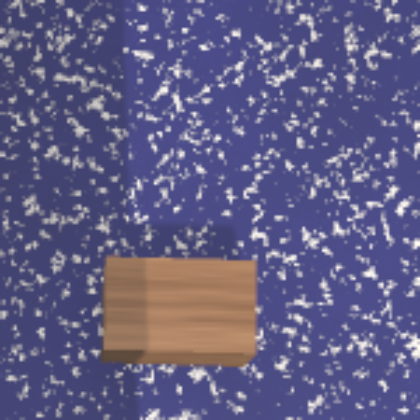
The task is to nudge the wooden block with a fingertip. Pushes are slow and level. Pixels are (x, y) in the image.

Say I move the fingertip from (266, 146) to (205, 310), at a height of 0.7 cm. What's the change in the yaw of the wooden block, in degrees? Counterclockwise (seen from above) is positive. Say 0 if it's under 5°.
-33
